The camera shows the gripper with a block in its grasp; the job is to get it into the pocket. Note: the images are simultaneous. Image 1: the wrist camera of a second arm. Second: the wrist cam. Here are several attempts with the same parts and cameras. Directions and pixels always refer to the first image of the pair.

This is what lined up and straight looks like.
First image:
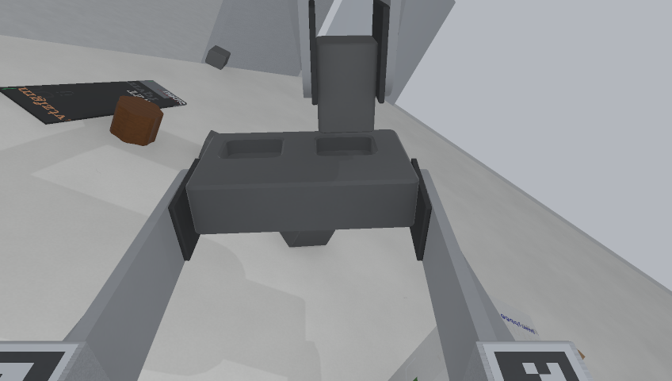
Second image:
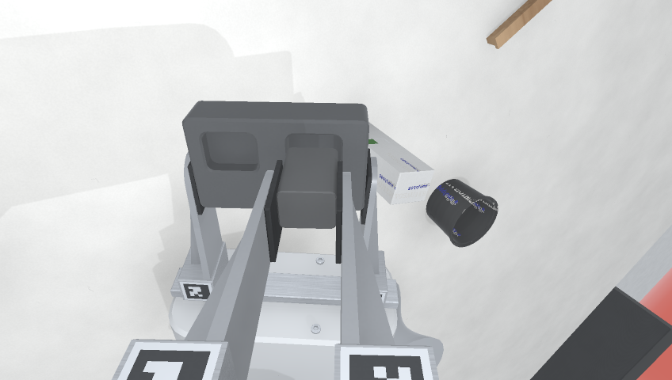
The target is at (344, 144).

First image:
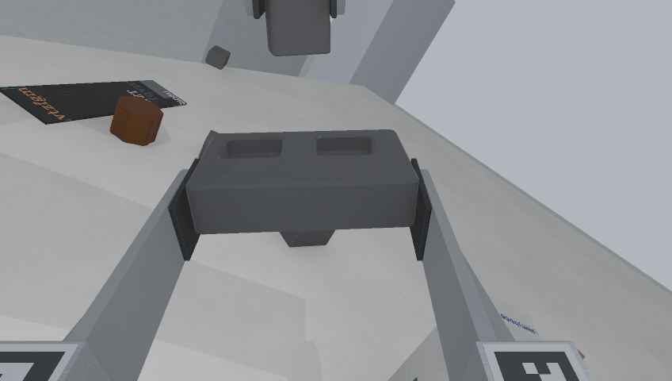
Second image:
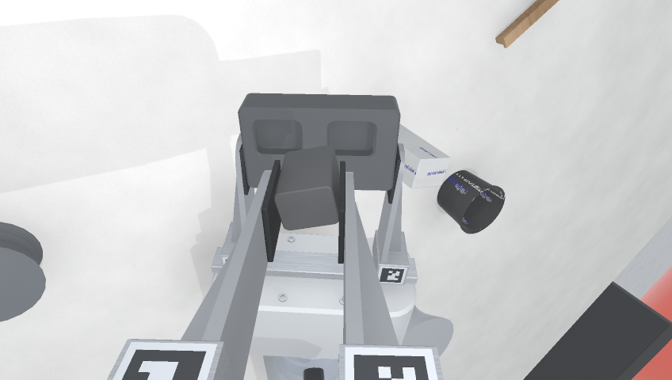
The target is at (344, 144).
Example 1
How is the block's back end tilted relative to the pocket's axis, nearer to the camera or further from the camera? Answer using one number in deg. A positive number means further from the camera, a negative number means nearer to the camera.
+1.6
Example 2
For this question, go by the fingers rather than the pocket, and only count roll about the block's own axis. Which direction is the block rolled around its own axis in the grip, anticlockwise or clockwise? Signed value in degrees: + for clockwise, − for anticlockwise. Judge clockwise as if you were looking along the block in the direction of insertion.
-11.8
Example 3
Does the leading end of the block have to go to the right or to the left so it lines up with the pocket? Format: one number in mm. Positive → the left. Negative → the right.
-14.2
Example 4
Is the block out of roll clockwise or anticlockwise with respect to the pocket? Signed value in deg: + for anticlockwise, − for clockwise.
+11.8
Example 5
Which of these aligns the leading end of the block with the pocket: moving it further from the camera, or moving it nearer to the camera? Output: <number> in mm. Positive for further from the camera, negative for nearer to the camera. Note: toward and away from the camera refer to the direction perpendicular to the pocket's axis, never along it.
-4.9
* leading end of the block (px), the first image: (298, 51)
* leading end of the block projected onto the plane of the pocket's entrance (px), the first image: (303, 139)

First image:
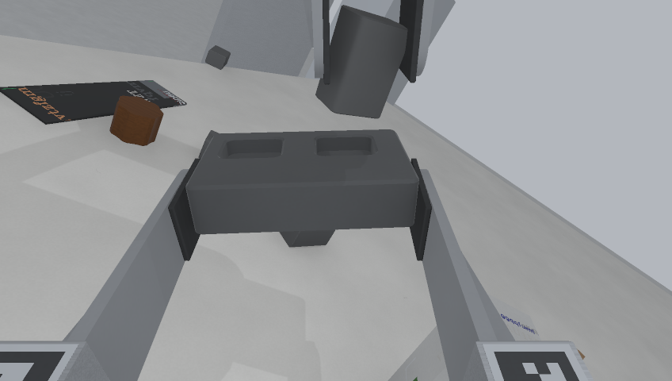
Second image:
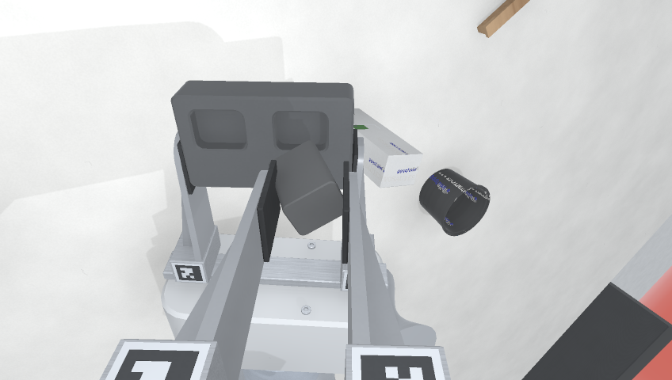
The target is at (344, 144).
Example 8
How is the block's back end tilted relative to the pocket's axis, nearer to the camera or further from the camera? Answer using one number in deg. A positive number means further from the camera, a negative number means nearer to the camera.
+1.0
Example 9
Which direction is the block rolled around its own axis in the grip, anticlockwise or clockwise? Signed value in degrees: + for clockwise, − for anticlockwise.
-24.4
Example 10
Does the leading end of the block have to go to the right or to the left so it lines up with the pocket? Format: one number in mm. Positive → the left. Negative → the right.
+0.6
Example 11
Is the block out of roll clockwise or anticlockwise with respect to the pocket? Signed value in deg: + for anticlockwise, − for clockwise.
+24.4
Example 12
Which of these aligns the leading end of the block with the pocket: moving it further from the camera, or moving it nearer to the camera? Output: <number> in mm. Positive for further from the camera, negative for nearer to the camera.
+5.2
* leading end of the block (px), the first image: (347, 107)
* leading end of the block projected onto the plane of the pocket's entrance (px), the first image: (346, 150)

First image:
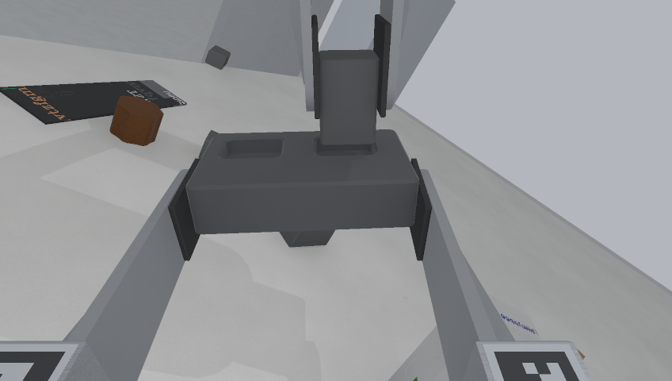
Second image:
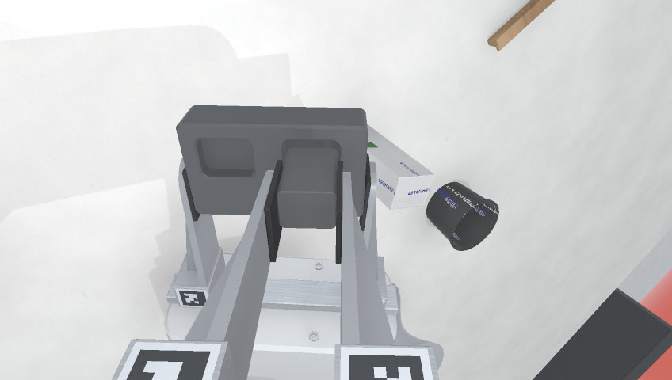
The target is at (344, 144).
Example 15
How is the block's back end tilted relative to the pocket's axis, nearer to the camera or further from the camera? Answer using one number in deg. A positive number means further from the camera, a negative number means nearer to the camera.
0.0
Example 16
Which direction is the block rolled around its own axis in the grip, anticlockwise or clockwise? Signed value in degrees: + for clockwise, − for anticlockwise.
0.0
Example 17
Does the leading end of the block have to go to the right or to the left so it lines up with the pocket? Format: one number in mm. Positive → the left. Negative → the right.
+0.6
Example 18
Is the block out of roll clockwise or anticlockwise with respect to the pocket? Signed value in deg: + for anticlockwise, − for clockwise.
0.0
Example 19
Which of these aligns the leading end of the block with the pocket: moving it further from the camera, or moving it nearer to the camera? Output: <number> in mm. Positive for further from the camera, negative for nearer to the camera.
0.0
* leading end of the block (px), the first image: (346, 137)
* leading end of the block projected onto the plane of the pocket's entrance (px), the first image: (346, 144)
